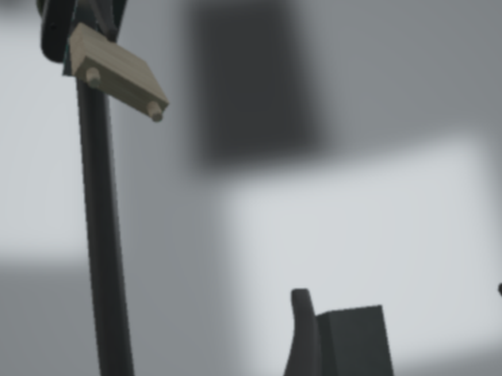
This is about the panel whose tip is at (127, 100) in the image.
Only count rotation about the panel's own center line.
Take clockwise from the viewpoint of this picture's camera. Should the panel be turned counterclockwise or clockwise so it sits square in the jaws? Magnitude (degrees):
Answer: Counterclockwise, 21.6°
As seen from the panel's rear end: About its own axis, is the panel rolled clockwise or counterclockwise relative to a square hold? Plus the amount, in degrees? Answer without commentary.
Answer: Counterclockwise, 21.6°
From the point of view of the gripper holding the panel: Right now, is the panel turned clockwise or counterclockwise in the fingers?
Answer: Counterclockwise
